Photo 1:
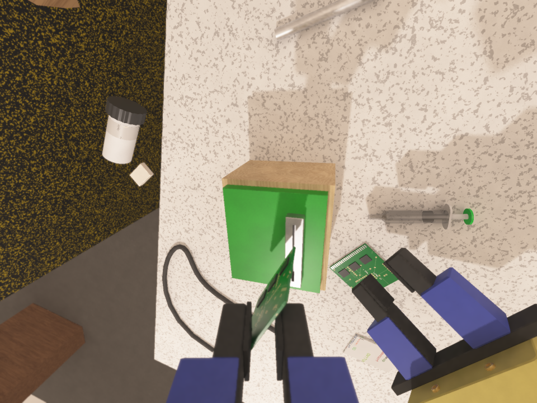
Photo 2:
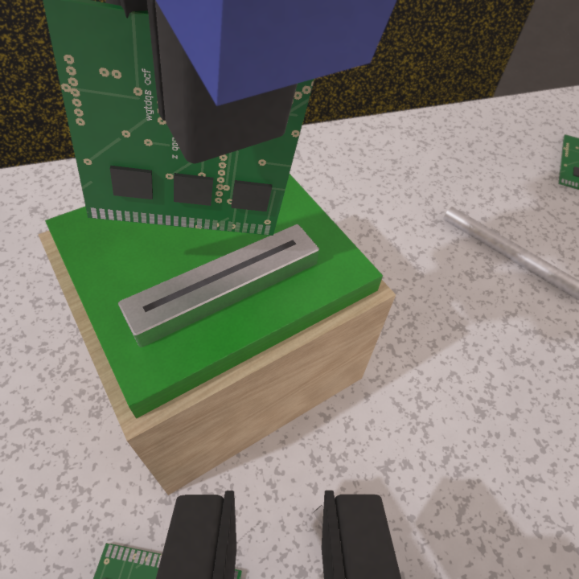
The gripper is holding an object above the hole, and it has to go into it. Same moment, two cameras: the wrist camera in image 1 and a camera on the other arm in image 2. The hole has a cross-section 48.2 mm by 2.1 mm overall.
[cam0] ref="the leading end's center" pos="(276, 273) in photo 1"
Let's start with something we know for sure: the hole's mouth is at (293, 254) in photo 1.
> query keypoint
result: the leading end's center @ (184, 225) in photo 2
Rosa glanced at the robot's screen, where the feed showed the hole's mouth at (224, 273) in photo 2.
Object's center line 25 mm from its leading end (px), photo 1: (270, 297)
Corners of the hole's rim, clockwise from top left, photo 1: (292, 224), (295, 225), (294, 281), (291, 281)
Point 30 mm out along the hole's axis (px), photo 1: (285, 284)
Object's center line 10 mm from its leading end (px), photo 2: (185, 197)
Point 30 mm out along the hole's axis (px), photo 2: (215, 195)
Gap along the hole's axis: 14.8 mm
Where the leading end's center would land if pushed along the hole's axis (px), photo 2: (191, 260)
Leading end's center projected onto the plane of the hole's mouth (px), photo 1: (281, 260)
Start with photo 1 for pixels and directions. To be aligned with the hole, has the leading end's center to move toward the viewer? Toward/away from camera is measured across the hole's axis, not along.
Yes
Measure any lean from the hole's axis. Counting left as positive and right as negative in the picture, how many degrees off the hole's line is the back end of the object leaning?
-3°
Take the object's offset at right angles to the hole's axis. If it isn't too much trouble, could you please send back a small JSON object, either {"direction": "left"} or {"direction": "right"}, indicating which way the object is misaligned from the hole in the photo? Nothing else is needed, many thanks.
{"direction": "left"}
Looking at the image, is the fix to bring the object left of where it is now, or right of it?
The fix is to bring it right.
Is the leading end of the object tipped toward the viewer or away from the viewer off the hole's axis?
Away
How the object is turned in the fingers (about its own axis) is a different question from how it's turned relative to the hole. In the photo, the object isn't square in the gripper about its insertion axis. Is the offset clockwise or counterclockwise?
Clockwise
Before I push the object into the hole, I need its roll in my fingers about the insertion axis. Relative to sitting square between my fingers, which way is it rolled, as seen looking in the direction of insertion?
Clockwise
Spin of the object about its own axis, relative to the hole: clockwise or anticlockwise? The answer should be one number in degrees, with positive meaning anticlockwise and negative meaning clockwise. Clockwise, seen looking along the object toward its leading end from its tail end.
-29
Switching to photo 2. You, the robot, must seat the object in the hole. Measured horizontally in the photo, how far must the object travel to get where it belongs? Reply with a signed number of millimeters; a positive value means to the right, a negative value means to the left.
+8.6 mm
